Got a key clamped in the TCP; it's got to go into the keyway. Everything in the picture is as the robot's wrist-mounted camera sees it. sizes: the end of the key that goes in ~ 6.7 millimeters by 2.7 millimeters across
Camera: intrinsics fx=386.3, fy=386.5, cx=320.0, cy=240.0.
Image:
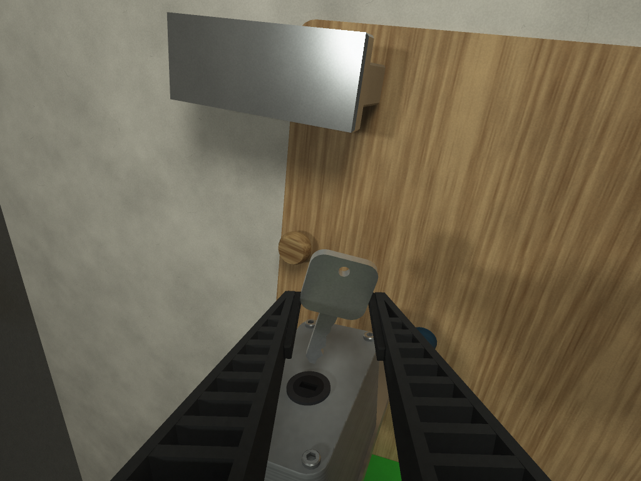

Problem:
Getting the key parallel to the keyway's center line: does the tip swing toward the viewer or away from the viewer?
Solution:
toward
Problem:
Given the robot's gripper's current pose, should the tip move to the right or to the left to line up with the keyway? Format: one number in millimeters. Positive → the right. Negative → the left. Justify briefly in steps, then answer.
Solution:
Tip at [312, 360], keyway at [308, 386]
Gap along the axis ≈ 12.0 mm
Pushed straight in, it lands at [313, 384]
Its miss has a component of 4.8 px to the right
Scale that way ≈ 2.44 px/mm
Offset = 4.8 / 2.44 = 2.0 mm
Answer: -2.0
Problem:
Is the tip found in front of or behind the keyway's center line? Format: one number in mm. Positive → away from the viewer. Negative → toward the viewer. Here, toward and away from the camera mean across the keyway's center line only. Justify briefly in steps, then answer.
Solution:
Tip at [312, 360], keyway at [308, 386]
Gap along the axis ≈ 12.0 mm
Pushed straight in, it lands at [313, 384]
Its miss has a component of 1.0 px away from the viewer
Scale that way ≈ 1.74 px/mm
Offset = 1.0 / 1.74 = 0.6 mm
Answer: +0.6
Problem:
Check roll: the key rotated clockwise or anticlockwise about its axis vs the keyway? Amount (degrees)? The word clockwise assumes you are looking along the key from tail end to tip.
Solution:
20° anticlockwise
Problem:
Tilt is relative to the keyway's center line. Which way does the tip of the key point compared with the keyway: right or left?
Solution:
Left
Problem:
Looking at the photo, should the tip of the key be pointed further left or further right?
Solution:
It should be pointed further right.
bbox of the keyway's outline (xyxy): [298, 381, 318, 391]
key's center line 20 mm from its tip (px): [325, 322]
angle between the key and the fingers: 83°
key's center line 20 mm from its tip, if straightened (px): [311, 317]
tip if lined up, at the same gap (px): [307, 362]
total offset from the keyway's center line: 2.0 mm
